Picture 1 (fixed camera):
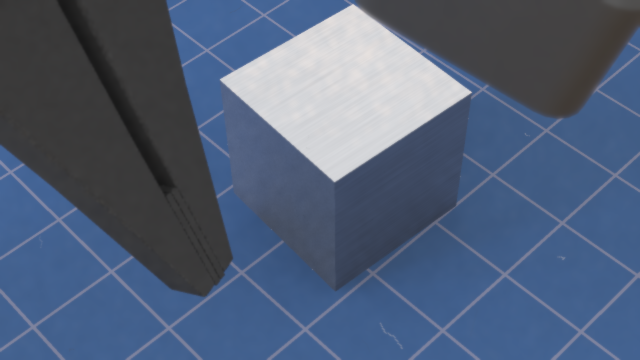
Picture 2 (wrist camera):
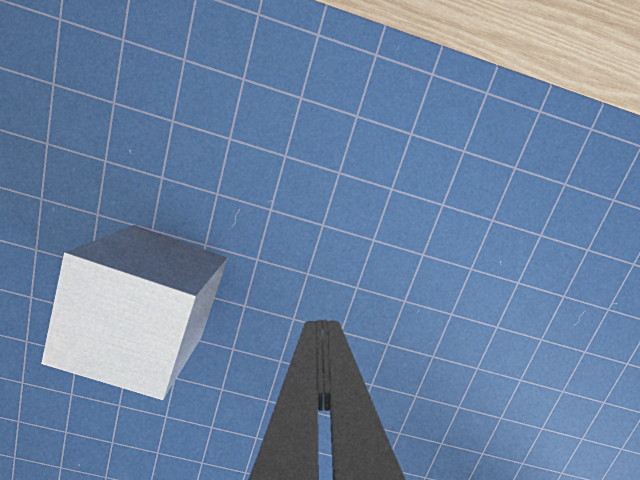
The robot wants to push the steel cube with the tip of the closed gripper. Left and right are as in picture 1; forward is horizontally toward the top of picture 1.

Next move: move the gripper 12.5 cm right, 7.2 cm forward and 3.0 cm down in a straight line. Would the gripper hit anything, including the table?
No.
